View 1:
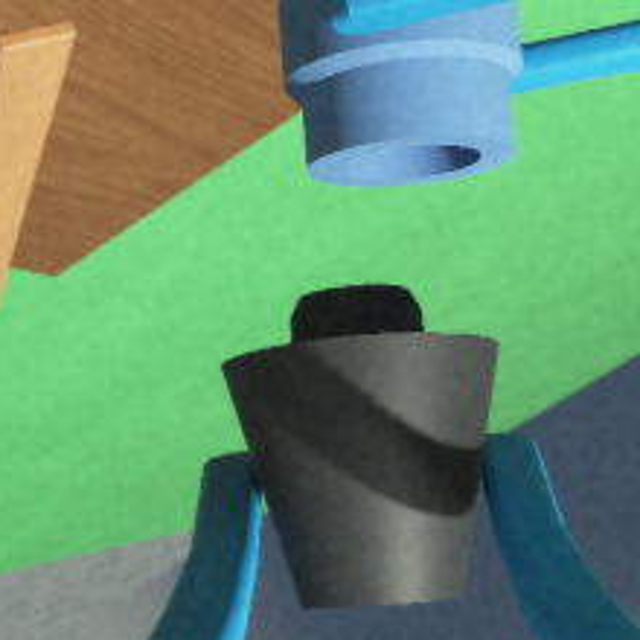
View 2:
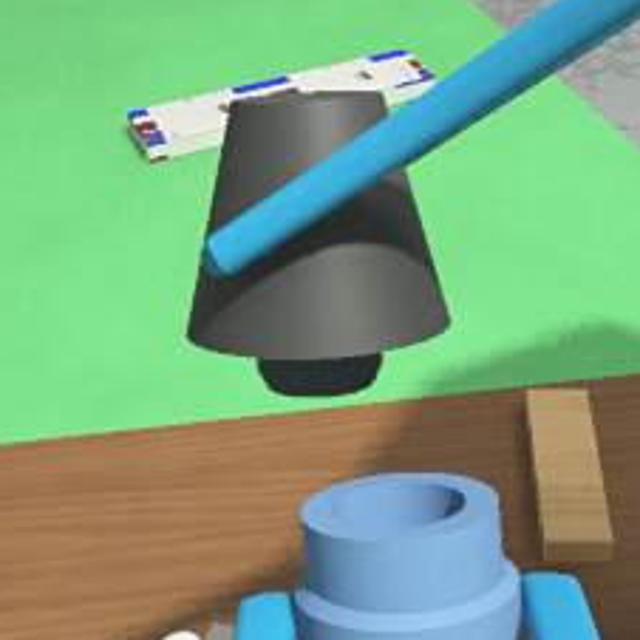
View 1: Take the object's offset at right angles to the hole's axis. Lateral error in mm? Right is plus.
-6 mm
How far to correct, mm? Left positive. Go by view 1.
-6 mm
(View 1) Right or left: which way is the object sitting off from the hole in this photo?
left
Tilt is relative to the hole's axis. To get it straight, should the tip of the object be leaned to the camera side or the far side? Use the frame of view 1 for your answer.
Lean it 2.9° to the camera side.
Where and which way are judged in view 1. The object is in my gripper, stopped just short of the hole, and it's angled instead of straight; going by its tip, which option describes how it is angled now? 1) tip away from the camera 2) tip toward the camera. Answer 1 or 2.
1
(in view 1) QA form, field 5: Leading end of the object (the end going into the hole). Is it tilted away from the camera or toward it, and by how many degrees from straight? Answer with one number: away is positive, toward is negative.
2.9°
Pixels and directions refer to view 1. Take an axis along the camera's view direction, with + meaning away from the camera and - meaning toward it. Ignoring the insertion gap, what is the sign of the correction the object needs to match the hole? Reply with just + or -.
-
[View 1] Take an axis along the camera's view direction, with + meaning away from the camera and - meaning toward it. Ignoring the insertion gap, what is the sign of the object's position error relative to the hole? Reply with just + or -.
+
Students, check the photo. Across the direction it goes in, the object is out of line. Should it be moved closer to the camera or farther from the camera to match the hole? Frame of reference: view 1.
Closer
